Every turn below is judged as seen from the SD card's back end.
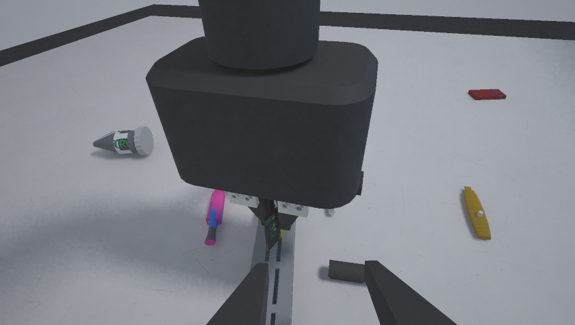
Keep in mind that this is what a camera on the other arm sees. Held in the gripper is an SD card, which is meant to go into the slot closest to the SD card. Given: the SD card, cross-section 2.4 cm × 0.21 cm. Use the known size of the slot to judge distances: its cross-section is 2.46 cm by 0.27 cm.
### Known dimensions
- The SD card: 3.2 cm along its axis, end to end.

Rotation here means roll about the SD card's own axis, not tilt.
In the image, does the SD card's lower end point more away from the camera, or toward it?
Away
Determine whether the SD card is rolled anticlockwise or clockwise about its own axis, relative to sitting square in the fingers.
Clockwise
